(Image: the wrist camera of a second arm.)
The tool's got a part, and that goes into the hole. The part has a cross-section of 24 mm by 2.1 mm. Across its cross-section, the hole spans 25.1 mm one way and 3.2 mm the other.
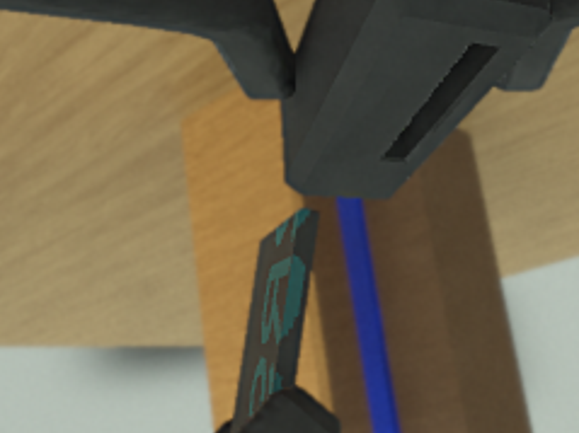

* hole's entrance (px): [434, 112]
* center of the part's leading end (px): [285, 226]
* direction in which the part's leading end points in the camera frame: [0.12, -0.98, 0.14]
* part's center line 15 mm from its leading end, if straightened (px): [292, 356]
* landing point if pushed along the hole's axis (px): [281, 145]
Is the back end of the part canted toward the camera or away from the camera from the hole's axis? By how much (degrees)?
away, 7.7°
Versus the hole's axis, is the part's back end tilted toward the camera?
no
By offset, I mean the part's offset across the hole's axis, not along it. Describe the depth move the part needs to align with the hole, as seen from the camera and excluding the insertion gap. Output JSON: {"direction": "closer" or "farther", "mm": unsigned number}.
{"direction": "closer", "mm": 5}
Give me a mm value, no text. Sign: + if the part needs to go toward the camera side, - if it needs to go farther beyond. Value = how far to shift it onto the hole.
5
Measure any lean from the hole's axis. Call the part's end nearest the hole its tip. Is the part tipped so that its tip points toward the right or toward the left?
Its tip points toward the right.
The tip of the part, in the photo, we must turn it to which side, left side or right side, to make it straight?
left
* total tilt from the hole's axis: 14.2°
